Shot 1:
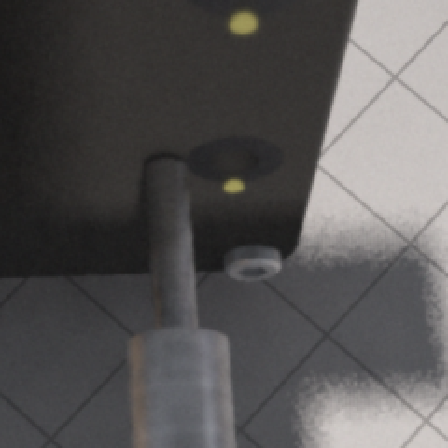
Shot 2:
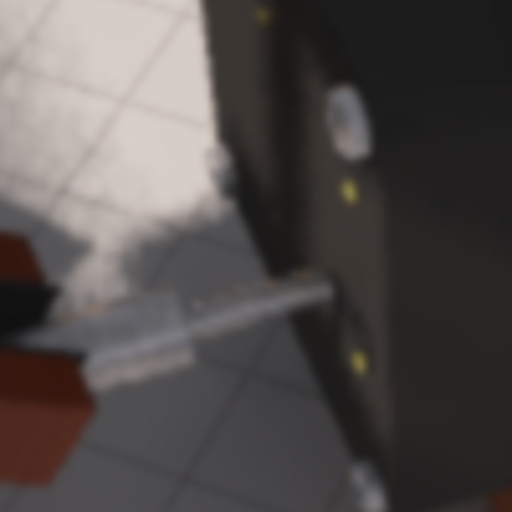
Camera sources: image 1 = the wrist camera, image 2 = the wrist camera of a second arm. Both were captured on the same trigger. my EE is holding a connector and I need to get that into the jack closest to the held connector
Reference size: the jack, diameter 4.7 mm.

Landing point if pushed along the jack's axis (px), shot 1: [165, 155]
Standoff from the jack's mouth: 1 mm
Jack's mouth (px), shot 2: [359, 331]
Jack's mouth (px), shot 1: [234, 160]
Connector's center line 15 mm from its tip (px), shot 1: [175, 313]
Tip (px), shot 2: [332, 282]
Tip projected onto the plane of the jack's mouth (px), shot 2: [338, 280]

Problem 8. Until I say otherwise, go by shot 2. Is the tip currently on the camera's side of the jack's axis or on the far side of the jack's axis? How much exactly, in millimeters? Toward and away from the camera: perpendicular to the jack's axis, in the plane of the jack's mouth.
3 mm to the far side

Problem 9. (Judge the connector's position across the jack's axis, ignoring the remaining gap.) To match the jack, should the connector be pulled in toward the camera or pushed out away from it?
Pulled in

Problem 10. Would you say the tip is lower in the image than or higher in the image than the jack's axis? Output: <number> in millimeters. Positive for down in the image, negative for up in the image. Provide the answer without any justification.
-6

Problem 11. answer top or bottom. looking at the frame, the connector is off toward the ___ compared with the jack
top
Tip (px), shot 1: [165, 163]

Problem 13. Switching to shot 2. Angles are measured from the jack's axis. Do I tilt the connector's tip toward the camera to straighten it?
Yes.
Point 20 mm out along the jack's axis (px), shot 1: [244, 361]
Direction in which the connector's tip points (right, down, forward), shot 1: [-0.07, -0.98, 0.21]
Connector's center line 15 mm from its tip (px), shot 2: [205, 319]
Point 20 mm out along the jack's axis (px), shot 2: [187, 384]

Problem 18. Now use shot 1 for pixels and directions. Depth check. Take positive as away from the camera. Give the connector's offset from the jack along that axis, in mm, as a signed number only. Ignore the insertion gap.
-2

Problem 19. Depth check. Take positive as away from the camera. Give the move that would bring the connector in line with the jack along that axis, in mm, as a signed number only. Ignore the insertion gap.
+2
